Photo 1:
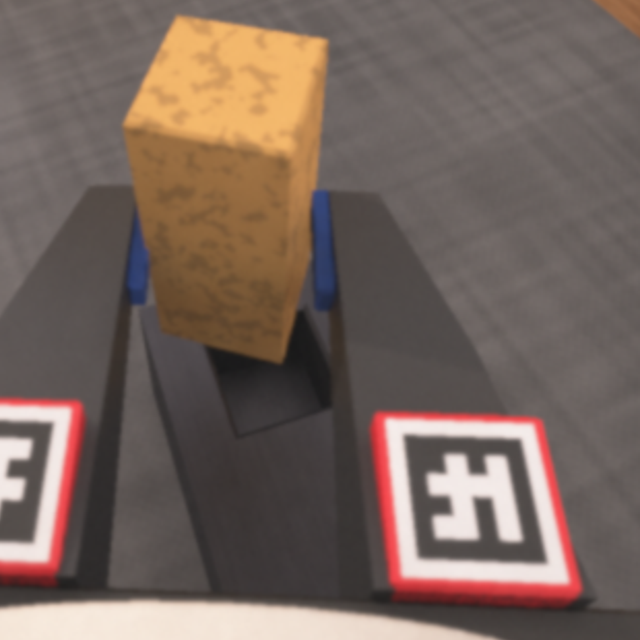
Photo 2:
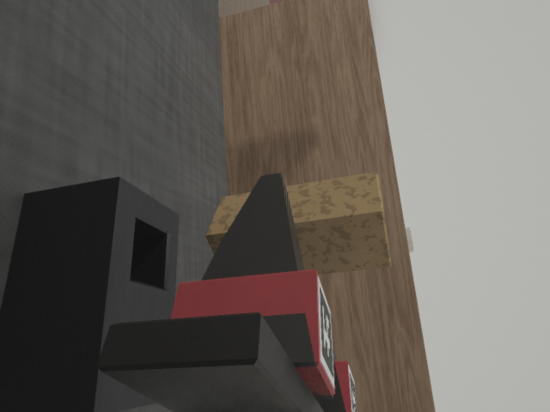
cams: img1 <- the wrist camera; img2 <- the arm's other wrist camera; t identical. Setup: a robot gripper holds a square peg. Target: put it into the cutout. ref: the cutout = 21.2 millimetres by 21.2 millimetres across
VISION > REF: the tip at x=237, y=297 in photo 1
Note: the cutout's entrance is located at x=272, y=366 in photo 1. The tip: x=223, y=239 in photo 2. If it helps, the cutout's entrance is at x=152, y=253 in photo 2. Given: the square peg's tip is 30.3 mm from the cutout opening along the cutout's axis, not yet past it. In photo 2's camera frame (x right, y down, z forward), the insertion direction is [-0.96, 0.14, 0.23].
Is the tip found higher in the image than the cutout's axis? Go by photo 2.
yes
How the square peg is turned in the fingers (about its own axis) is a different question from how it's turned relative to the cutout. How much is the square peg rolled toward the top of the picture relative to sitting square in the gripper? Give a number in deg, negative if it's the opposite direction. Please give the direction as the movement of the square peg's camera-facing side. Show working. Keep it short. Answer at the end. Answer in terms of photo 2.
Across its tip, its midline runs from x=213, y=216 to x=233, y=260
Square in the fingers, that would run from x=211, y=222 to x=234, y=255
So it's rolled about 15° toward the top of the picture
So: 15
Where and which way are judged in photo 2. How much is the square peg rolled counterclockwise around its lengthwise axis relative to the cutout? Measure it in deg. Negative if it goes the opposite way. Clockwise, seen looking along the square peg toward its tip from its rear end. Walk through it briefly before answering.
Across its tip, its midline runs from x=213, y=216 to x=233, y=260
Matched to the cutout, that would run from x=210, y=231 to x=234, y=246
So it's rolled about 34° clockwise
So: -34
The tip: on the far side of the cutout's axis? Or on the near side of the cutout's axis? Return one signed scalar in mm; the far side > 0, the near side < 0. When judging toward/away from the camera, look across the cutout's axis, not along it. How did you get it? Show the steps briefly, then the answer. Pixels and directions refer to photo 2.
Photo 2: tip at x=223, y=239, cutout at x=152, y=253
Photo 1: tip at x=237, y=297, cutout at x=272, y=366
Let g be the gap along the axis, d the offset away from photo 2's camera, and s the offset downward in photo 2
s ≈ -1.8 mm
In photo 2 it looks 21.9 mm out along the axis: 0.85 g + 0.53 d = 21.9
In photo 1 it looks -6.7 mm across the axis (right is positive): 0.74 d + 0.67 s = -6.7
Solving: g = 30.4 mm, d = -7.4 mm
So: -7.4
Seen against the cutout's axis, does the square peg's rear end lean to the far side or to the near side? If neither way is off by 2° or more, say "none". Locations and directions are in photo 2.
none
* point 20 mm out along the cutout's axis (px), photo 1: x=276, y=314
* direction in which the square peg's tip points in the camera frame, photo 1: [0.05, 0.64, 0.77]
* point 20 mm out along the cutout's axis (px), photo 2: x=204, y=247
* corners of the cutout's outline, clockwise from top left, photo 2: x=137, y=216, x=169, y=233, x=166, y=288, x=131, y=278
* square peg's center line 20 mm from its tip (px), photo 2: x=284, y=231
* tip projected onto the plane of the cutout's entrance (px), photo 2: x=139, y=250
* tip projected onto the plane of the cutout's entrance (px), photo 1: x=236, y=379
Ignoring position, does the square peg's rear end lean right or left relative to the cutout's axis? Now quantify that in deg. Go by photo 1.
left, 1°
